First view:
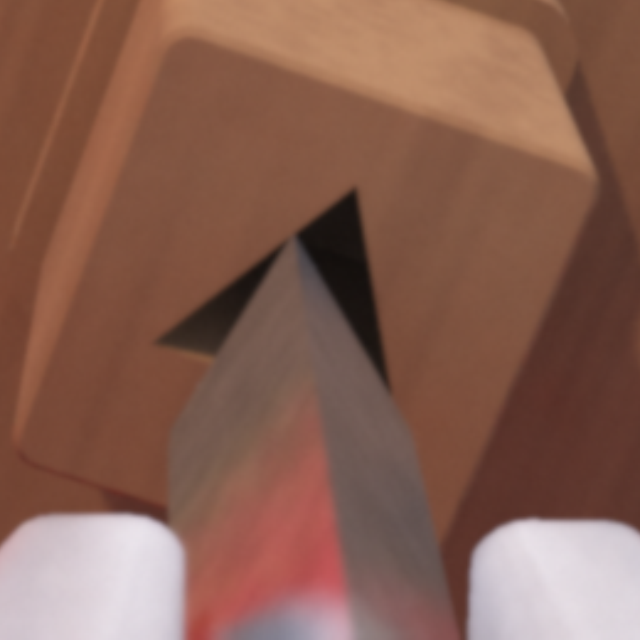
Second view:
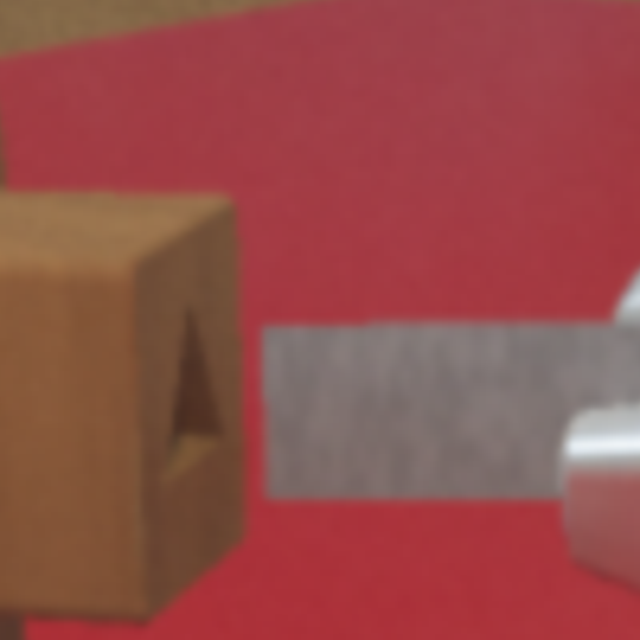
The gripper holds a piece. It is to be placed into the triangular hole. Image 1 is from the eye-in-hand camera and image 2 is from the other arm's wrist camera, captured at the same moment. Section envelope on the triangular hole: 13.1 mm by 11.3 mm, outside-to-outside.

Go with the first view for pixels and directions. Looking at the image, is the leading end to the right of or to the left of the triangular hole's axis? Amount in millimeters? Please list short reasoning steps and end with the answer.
Leading end at (291, 366), triangular hole at (301, 319)
Gap along the axis ≈ 6.3 mm
Pushed straight in, it lands at (287, 308)
Its miss has a component of 13.3 px to the left
Scale that way ≈ 20.35 px/mm
Offset = 13.3 / 20.35 = 0.7 mm
So: 0.7 mm left
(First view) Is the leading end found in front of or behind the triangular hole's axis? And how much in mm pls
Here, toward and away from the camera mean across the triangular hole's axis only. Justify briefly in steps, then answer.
The first view: leading end at (291, 366), triangular hole at (301, 319)
The second view: leading end at (279, 409), triangular hole at (192, 407)
Let g be the gap along the axis, d the offset away from the first view's camera, and s the offset to the right in the first view
s ≈ -0.7 mm
In the first view it looks 2.1 mm out along the axis: 0.43 g + 0.9 d + 0.01 s = 2.1
In the second view it looks 5.7 mm out along the axis: 0.95 g + 0.2 d + 0.24 s = 5.7
Solving: g = 6.3 mm, d = -0.7 mm
So: 0.7 mm in front
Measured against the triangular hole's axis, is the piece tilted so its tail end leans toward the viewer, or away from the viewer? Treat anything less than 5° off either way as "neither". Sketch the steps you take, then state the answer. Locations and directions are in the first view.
If it were straight, the piece would be seen about 26° from end-on
It's seen about 24° from end-on
Its tail end leans 26 - 24 = 2° toward the viewer, so its leading end points away from the viewer
So: neither
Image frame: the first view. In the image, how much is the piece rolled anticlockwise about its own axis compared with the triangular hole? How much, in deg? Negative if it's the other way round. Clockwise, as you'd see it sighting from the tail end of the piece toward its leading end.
+20
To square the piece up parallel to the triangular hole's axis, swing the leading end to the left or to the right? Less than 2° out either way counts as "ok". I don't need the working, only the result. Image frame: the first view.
ok
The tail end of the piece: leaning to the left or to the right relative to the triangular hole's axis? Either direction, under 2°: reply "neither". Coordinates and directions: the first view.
neither
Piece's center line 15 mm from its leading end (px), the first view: (310, 518)
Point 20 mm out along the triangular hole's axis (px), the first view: (319, 530)
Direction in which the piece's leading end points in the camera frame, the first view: [-0.02, -0.24, 0.97]
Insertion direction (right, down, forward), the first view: [0.00, -0.28, 0.96]
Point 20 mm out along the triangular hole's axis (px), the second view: (483, 420)
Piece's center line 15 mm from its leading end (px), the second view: (499, 408)
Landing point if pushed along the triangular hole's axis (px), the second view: (188, 405)
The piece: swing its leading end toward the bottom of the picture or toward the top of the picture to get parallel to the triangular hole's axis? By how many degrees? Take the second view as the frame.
3° up
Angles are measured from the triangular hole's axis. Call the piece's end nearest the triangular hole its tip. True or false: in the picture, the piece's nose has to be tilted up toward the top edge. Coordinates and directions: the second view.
True
